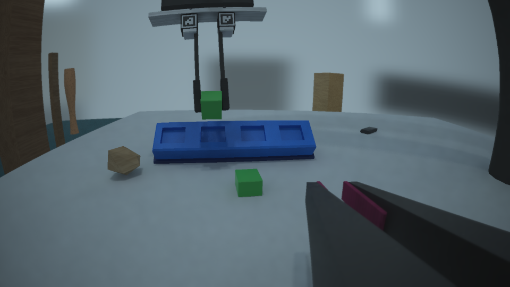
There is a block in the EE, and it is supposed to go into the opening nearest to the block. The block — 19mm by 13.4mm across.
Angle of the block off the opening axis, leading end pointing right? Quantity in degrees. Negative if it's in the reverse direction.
0

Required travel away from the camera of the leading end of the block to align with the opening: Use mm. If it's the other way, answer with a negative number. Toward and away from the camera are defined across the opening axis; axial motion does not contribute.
-2.2

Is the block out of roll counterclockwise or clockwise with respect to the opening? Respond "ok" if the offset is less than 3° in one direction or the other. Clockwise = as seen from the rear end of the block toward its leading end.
ok

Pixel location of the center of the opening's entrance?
(212, 134)

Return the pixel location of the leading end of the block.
(212, 114)

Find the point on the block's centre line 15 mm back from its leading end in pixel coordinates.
(211, 103)

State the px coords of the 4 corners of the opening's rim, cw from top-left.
(200, 126), (224, 126), (225, 141), (200, 142)

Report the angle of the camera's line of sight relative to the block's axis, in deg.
41

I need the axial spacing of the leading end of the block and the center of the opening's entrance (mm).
29.2

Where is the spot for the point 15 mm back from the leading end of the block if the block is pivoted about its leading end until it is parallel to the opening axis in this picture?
(211, 103)

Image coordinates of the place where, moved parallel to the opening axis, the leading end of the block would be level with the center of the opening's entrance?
(212, 132)
